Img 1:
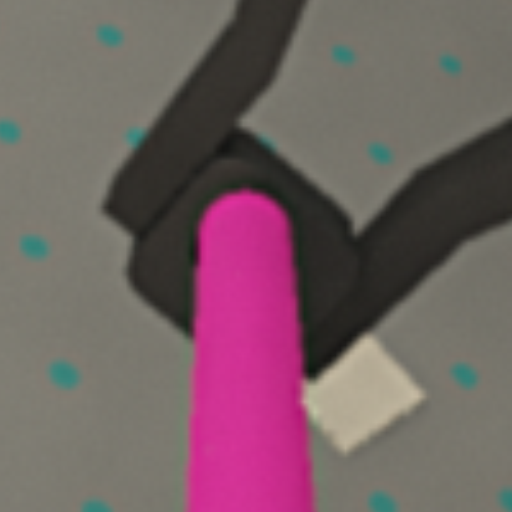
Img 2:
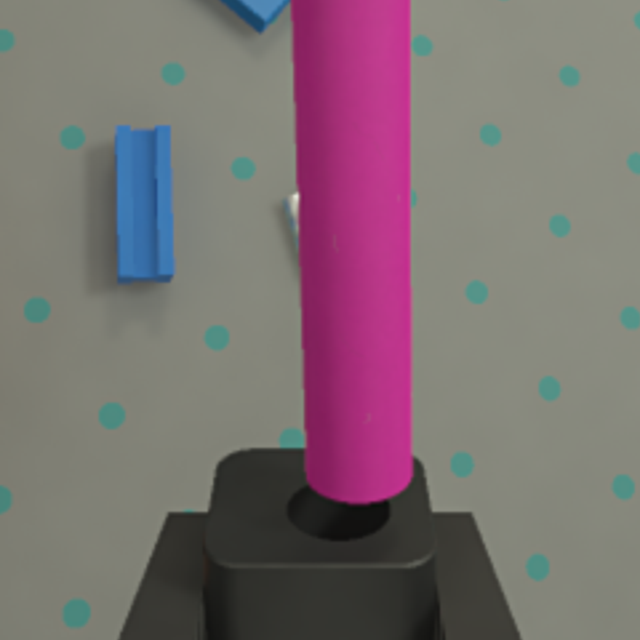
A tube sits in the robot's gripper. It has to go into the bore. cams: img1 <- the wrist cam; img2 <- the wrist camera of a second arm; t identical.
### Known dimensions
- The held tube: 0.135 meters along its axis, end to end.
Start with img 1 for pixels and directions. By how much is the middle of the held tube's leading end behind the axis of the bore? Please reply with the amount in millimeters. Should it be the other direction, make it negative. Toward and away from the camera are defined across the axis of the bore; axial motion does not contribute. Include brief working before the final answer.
Img 1: leading end at x=244, y=236, bore at x=238, y=253
Img 2: leading end at x=358, y=472, bore at x=338, y=508
Let g be the gap along the axis, d the offset away from img 1's camera, and s the offset to the right in img 1
s ≈ 0.7 mm
In img 1 it looks -2.0 mm out along the axis: 0.28 g + 0.96 d - 0.01 s = -2.0
In img 2 it looks 3.5 mm out along the axis: 0.83 g + 0.43 d - 0.36 s = 3.5
Solving: g = 6.6 mm, d = -4.0 mm
=> -4.0
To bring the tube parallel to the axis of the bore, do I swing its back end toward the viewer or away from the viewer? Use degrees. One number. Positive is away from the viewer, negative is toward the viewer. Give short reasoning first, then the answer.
If it were straight, the tube would be seen about 16° from end-on
It's seen about 17° from end-on
Its back end leans 17 - 16 = 1° away from the viewer, so its leading end points toward the viewer
=> -1
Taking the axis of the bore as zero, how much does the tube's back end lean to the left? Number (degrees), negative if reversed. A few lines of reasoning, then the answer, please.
Leading end at x=244, y=236
50 mm back along its center line: x=248, y=394
If it were straight, that would be at x=240, y=383
The difference has a component of 8.3 px to the right
At about 10.84 px/mm, that's 8.3 / 10.84 = 0.8 mm
Its back end leans asin(0.8 / 50) = 1° that way, so its leading end points to the left
=> -1
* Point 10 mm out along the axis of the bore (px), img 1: x=237, y=277
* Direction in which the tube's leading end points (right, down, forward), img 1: [-0.01, -0.20, 0.98]
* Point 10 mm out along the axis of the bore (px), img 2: x=339, y=422
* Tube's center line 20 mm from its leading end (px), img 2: x=355, y=283
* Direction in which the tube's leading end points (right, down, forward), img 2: [0.03, 0.96, 0.27]
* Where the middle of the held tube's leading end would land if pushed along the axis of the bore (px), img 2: x=358, y=529
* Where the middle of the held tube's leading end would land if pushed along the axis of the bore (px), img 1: x=245, y=221
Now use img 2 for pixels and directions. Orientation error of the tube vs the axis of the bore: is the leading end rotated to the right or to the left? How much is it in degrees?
Right, 1 degree
